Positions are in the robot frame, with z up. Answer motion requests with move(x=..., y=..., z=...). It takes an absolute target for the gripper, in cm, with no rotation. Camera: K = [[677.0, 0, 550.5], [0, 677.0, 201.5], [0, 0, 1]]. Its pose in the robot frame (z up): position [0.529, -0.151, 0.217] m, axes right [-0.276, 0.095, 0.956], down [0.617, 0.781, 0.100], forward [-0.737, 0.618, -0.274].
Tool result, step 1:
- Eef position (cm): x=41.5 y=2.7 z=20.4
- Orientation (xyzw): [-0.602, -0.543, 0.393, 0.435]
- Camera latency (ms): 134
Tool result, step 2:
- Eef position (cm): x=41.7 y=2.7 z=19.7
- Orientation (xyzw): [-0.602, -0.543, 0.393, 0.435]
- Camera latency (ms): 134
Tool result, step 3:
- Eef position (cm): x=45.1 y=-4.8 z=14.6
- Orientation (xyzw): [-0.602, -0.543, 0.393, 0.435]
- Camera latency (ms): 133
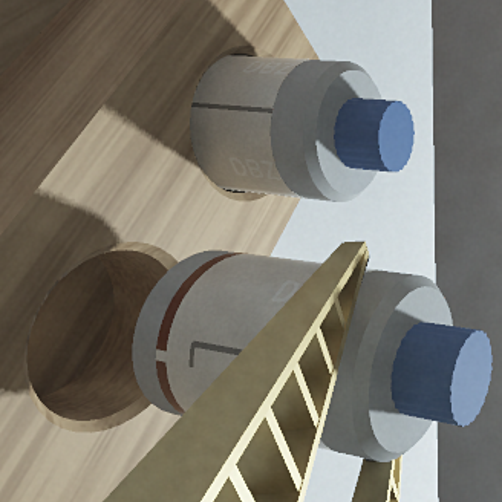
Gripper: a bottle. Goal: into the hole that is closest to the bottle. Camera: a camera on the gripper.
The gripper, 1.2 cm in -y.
move(x=45.1, y=-6.0, z=14.6)

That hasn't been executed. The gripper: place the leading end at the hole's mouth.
move(x=45.7, y=-4.9, z=13.1)
